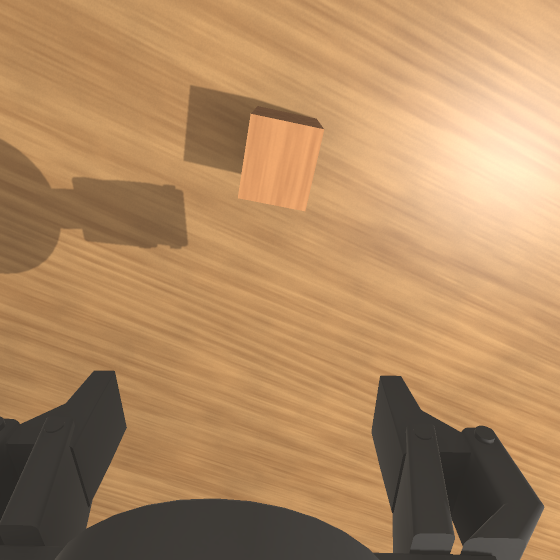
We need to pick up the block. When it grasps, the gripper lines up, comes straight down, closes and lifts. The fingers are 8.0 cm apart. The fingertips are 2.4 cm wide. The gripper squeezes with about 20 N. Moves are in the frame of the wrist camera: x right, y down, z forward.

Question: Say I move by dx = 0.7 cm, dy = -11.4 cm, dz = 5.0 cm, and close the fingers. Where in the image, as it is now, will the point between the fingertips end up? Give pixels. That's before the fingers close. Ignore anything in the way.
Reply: (272, 108)

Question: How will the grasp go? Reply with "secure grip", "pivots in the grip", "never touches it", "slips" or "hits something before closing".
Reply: secure grip

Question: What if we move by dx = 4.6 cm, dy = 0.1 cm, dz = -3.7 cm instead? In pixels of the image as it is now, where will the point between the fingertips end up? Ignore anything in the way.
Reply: (442, 457)

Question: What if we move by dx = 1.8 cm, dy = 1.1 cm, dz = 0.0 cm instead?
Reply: (306, 437)

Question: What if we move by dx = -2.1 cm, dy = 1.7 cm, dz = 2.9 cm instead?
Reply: (200, 424)

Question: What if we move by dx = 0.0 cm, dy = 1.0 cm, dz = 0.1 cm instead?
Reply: (248, 433)

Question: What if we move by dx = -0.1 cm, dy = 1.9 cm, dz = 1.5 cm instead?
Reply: (248, 443)

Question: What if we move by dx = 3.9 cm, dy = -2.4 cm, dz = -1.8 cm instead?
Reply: (387, 333)

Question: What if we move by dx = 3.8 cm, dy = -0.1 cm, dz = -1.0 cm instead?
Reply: (375, 409)

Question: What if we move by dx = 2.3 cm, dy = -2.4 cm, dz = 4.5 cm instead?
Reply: (309, 313)
